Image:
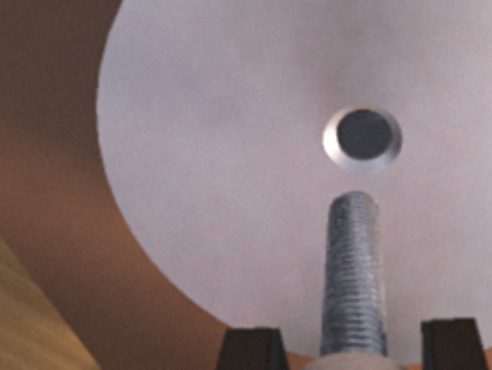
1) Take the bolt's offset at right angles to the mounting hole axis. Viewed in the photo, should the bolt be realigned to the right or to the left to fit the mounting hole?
Right
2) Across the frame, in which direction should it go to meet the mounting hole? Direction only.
right
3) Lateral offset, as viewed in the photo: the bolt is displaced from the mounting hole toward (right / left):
Left
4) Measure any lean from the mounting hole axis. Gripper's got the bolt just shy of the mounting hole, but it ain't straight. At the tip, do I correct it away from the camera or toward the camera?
Toward
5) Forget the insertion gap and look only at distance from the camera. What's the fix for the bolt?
Move it toward the camera.
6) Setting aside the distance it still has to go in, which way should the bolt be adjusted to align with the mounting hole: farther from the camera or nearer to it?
Nearer
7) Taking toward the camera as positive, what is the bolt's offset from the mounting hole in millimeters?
-5.3 mm
